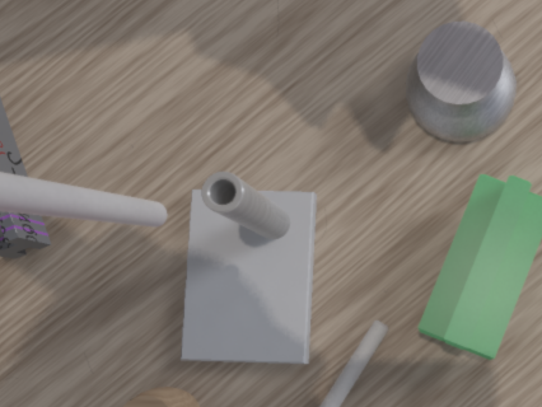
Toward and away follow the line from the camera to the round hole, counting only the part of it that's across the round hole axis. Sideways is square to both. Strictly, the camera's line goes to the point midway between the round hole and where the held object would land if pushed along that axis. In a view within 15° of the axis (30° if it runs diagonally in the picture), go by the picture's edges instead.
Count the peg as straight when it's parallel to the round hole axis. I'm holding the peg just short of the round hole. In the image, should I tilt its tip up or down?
Down
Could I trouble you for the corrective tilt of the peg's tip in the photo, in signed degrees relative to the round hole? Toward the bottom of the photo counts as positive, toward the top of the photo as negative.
+7°
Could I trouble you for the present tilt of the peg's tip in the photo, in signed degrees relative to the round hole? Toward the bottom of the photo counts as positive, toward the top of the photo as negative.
-7°
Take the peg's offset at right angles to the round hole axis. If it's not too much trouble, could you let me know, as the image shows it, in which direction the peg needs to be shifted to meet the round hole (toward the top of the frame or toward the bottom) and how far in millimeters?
Toward the top of the frame, 13.9 mm
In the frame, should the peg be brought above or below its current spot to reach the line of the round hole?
Above
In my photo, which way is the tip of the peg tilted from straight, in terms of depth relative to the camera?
Away from the camera
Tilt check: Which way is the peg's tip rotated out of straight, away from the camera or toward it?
The tip is rotated 6° away from the camera.
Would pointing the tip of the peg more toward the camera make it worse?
No
